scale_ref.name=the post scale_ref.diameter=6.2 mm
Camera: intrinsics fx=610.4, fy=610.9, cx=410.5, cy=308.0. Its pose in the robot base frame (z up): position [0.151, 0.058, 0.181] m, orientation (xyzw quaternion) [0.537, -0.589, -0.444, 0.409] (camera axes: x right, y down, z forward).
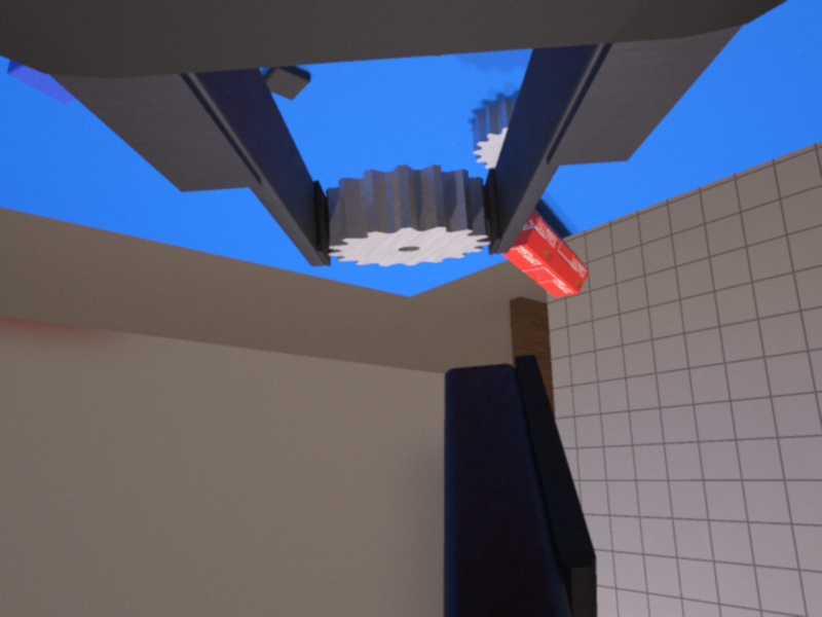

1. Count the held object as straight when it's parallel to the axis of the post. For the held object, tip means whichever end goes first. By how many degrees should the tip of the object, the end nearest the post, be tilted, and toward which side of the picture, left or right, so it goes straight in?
3° to the right
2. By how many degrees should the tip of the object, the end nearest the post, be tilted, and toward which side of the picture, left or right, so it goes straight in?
3° to the right
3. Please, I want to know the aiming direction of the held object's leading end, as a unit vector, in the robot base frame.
[0.15, 0.05, -0.99]
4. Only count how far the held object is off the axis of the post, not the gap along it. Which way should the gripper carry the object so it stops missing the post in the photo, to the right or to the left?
It should carry it to the right.
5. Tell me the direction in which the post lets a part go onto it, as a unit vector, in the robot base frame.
[0.00, 0.00, -1.00]
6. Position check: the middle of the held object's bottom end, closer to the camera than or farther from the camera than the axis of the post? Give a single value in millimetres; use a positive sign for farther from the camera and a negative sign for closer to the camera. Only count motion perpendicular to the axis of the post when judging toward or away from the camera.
+27.6
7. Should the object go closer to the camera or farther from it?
Closer
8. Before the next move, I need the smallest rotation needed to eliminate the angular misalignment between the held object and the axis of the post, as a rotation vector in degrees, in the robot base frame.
[-3, 8, 0]
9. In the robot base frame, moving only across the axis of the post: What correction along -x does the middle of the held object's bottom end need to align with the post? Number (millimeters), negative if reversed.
-26.9
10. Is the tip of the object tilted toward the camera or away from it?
toward
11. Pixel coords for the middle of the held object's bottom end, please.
(405, 193)
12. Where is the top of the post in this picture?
(436, 51)
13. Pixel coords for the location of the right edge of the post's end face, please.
(445, 51)
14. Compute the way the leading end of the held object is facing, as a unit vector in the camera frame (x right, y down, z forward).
[-0.07, -0.99, 0.13]
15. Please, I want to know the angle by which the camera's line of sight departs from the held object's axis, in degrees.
72
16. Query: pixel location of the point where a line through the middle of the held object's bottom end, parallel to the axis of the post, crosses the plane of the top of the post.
(405, 111)
